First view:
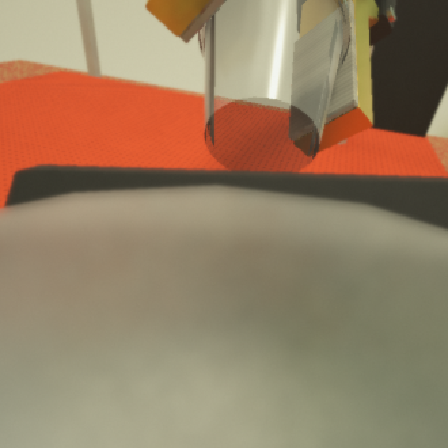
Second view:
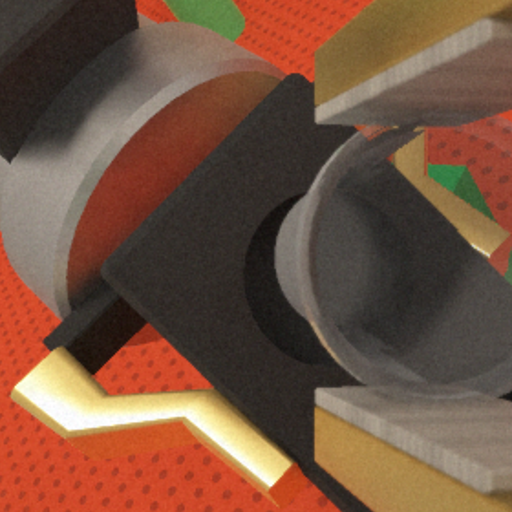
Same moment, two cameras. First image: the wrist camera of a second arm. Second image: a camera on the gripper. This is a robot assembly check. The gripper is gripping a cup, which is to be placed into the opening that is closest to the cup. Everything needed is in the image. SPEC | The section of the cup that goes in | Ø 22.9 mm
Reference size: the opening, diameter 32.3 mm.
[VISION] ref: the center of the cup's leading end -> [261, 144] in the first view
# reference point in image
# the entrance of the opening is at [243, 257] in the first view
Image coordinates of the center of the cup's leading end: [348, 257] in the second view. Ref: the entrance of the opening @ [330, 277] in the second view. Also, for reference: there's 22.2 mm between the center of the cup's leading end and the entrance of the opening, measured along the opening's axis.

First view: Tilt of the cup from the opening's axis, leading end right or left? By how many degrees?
4° left

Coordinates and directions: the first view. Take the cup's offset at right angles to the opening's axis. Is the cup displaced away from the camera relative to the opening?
No

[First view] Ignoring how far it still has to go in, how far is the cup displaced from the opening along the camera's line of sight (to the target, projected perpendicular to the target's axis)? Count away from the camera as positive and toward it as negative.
-5.3 mm

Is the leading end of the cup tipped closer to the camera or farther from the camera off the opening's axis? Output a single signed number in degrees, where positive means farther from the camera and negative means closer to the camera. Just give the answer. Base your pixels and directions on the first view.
-3
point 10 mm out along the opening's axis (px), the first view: [244, 211]
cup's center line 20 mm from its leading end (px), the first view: [269, 72]
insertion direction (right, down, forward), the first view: [-0.03, 0.94, -0.33]
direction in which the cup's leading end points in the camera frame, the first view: [-0.11, 0.92, -0.37]
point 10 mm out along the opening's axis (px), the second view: [352, 273]
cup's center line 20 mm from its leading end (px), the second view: [407, 256]
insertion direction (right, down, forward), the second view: [-0.14, 0.09, 0.99]
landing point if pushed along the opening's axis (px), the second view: [299, 268]
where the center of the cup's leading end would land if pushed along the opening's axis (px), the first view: [259, 248]

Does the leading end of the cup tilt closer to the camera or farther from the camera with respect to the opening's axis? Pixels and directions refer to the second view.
farther

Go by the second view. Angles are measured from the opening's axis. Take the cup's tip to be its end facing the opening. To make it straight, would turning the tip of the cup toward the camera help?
Yes

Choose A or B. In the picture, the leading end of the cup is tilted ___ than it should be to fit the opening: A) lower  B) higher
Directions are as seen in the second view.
B

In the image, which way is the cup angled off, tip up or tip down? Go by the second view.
Tip up
